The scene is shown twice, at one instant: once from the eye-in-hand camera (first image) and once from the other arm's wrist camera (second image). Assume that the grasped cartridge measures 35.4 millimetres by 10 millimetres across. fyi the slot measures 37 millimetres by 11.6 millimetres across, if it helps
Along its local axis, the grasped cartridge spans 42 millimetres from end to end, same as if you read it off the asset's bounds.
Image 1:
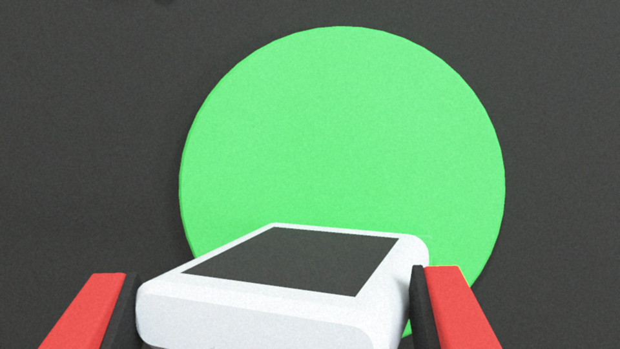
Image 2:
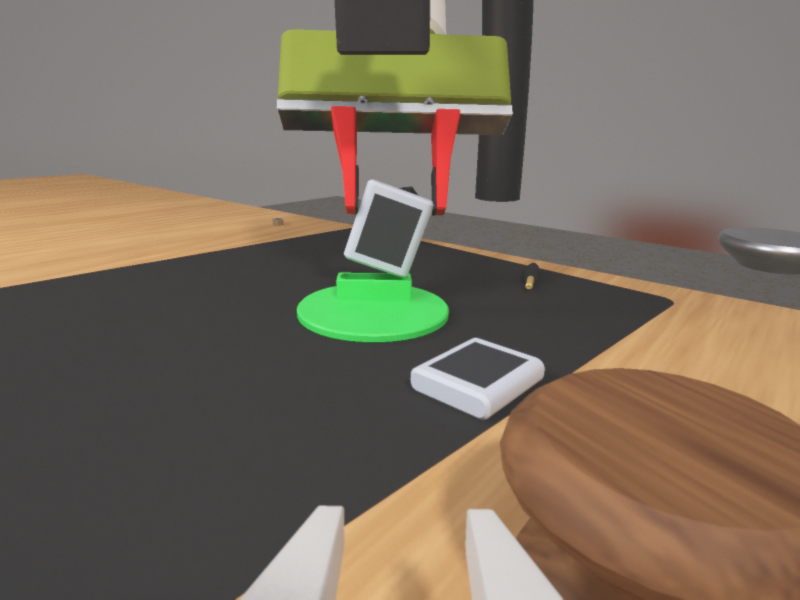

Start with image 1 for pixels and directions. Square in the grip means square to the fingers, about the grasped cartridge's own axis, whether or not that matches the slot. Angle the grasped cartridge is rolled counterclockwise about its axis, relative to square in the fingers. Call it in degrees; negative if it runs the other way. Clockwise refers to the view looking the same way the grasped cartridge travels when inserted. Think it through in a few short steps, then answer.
Across its leading end, its midline runs from x=340, y=267 to x=341, y=233
Square in the fingers, that would run from x=341, y=268 to x=340, y=233
So it's rolled about 2° clockwise
=> -2

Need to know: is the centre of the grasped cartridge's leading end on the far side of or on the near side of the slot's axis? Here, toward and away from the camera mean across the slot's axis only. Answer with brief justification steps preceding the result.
Image 1: leading end at x=340, y=250, slot at x=341, y=268
Image 2: leading end at x=375, y=266, slot at x=374, y=276
Let g be the gap along the axis, d the offset away from image 1's camera, and s the offset to the right in image 1
s ≈ 0.2 mm
In image 1 it looks -3.5 mm out along the axis: 0.3 g + 0.95 d = -3.5
In image 2 it looks 5.4 mm out along the axis: 0.96 g + 0.29 d - 0.03 s = 5.4
Solving: g = 7.5 mm, d = -6.0 mm
=> Near side

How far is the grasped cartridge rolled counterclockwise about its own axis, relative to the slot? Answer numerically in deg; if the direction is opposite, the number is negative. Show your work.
Across its leading end, its midline runs from x=340, y=267 to x=341, y=233
Matched to the slot, that would run from x=340, y=268 to x=340, y=233
So it's rolled about 1° clockwise
=> -1

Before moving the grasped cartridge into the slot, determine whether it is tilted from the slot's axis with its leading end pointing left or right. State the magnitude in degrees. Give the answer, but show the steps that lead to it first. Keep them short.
Leading end at x=340, y=250
30 mm back along its center line: x=282, y=302
If it were straight, that would be at x=348, y=306
The difference has a component of 65.4 px left
At about 6.91 px/mm, that's 65.4 / 6.91 = 9.5 mm
Its tail end leans asin(9.5 / 30) = 18° that way, so its leading end points right
=> Right, 18°
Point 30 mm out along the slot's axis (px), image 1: x=348, y=324
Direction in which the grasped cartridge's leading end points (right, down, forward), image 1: [0.34, -0.10, 0.93]
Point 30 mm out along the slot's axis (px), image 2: x=374, y=221
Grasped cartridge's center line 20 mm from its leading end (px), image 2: x=387, y=231
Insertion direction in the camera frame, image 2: [-0.02, 0.94, 0.33]
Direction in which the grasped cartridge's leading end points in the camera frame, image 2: [-0.34, 0.89, 0.30]
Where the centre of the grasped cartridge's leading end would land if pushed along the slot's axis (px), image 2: x=375, y=279
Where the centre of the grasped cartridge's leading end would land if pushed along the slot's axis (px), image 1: x=339, y=241

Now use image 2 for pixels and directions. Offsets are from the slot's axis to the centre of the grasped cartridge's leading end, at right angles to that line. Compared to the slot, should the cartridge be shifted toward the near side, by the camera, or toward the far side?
Toward the far side, 5.9 mm.

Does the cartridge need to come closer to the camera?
No.
